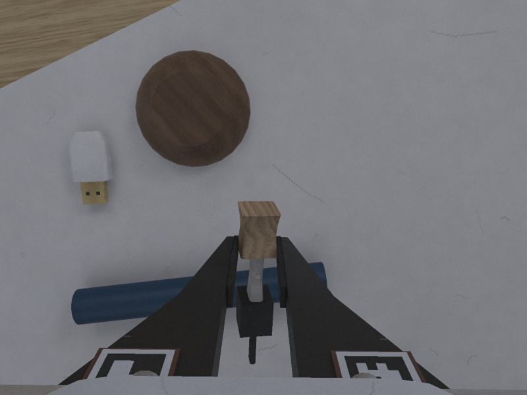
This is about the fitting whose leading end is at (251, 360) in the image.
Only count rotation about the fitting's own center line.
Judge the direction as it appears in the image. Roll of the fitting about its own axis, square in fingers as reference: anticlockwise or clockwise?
Anticlockwise
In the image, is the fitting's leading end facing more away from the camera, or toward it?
Away
